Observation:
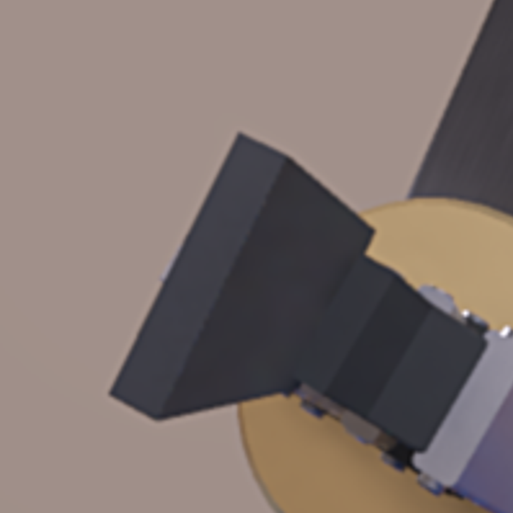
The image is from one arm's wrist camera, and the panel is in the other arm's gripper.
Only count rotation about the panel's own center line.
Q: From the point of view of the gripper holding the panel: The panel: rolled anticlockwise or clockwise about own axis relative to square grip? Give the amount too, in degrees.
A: clockwise, 3°

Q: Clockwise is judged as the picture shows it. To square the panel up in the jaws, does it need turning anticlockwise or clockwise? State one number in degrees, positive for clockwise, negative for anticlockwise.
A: 3

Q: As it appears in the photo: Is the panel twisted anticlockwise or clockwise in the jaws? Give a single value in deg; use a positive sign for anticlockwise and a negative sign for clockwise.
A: 3

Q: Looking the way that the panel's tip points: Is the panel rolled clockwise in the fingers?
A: yes
